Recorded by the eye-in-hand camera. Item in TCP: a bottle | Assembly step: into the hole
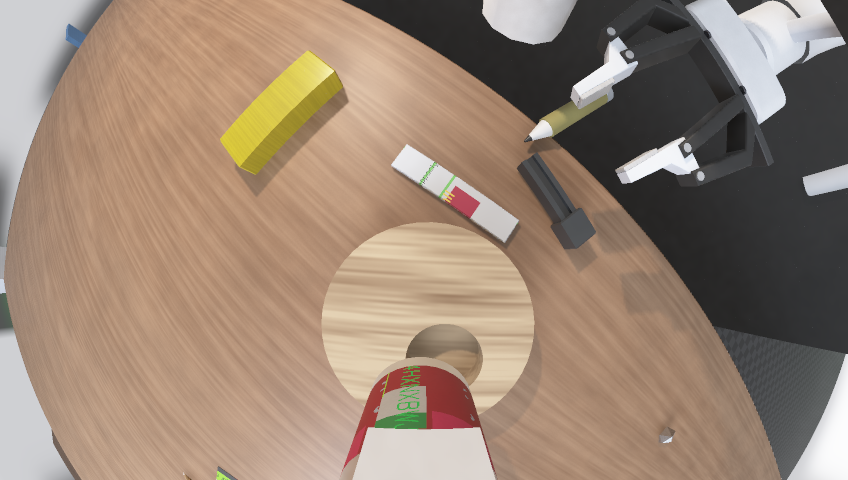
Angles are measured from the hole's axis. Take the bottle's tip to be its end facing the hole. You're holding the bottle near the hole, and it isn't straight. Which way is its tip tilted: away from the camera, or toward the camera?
toward

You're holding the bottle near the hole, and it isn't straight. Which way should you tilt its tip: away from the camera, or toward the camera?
away

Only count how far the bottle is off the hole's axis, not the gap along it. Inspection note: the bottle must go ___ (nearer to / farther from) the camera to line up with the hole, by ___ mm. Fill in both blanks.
Nearer to, 2.0 mm

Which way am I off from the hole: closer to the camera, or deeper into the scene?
Deeper into the scene.

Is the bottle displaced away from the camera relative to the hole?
Yes

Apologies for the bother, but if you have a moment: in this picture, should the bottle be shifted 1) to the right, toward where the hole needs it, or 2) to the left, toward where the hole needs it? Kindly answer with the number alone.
1

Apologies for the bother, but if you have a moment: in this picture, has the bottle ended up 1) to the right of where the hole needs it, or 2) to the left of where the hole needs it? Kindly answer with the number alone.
2

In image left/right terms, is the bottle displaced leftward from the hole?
Yes
